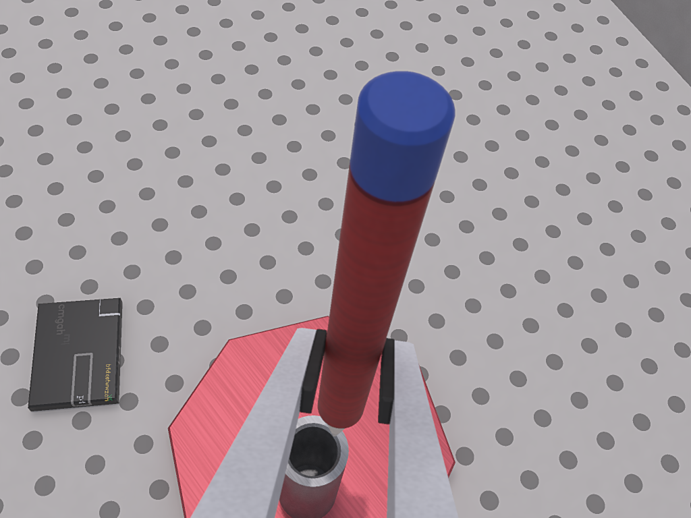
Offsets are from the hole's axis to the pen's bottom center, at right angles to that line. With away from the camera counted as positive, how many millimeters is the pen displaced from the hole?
4.1 mm
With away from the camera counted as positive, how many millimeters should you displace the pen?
-4.1 mm
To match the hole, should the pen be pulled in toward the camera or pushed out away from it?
Pulled in
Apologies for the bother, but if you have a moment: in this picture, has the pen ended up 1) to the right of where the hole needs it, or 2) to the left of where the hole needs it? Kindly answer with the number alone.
1
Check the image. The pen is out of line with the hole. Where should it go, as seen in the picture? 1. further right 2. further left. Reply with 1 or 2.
2
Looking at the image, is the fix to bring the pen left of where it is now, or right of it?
The fix is to bring it left.
